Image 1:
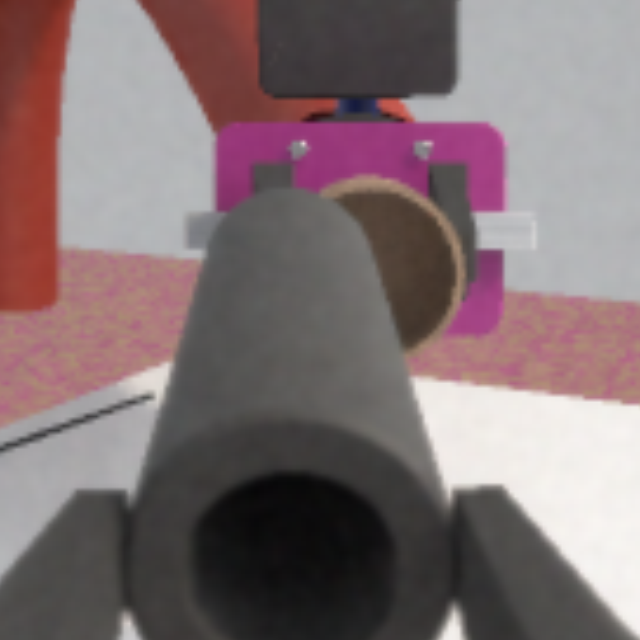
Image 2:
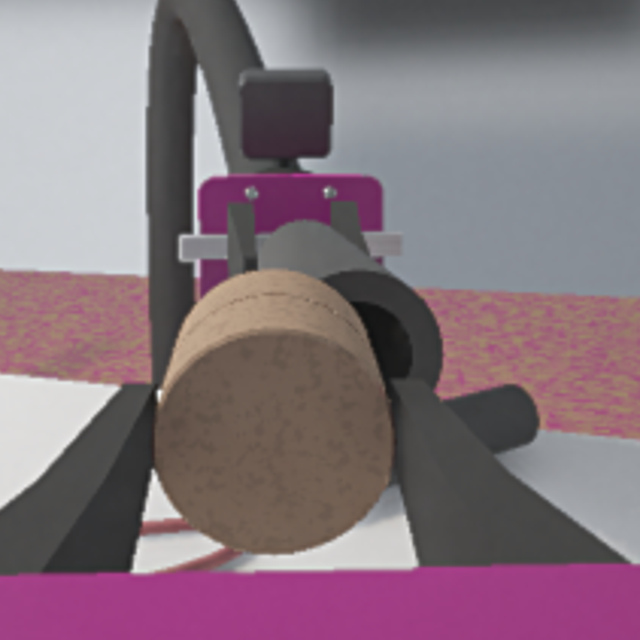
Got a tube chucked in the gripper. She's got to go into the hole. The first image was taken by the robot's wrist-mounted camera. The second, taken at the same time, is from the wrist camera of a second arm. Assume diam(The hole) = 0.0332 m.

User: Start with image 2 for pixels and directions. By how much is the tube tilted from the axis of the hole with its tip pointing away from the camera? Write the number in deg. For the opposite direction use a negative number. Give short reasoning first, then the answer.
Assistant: Tip at (357, 356)
50 mm back along its center line: (331, 311)
If it were straight, that would be at (337, 288)
The difference has a component of 21.8 px away from the camera
At about 3.96 px/mm, that's 21.8 / 3.96 = 5.5 mm
Its back end leans asin(5.5 / 50) = 6° that way, so its tip points toward the camera
So: -6
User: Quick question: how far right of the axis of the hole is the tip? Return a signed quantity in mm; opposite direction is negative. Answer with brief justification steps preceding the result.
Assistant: Tip at (357, 356), hole at (273, 365)
Gap along the axis ≈ 2.1 mm
Pushed straight in, it lands at (358, 360)
Its miss has a component of 85.1 px right
Scale that way ≈ 5.36 px/mm
Offset = 85.1 / 5.36 = 15.9 mm
So: 15.9
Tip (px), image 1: (288, 272)
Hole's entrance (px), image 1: (371, 275)
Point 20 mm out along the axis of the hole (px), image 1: (374, 285)
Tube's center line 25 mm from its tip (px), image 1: (288, 302)
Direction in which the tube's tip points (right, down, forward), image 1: [-0.04, -0.28, 0.96]
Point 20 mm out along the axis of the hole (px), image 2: (272, 332)
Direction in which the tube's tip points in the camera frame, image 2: [0.06, 0.14, -0.99]
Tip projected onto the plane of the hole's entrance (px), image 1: (289, 271)
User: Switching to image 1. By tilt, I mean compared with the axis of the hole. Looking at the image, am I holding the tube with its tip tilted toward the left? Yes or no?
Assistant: Yes
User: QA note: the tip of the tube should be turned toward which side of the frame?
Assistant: Right
